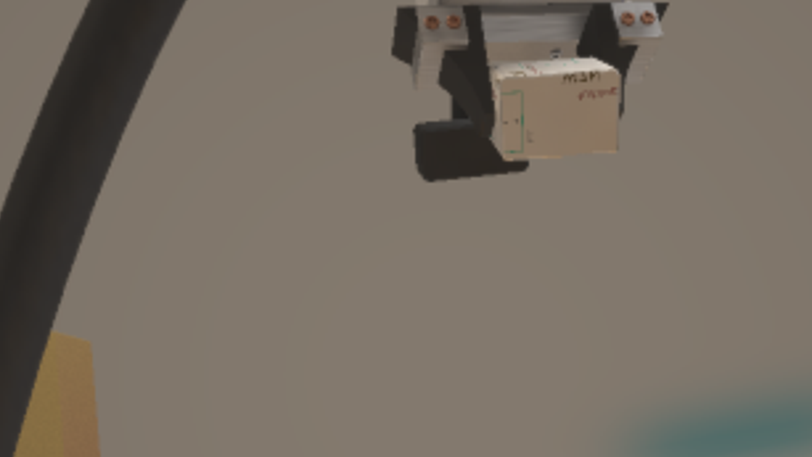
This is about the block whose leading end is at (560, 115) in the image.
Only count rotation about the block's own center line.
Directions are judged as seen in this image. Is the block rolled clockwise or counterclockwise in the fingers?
Counterclockwise
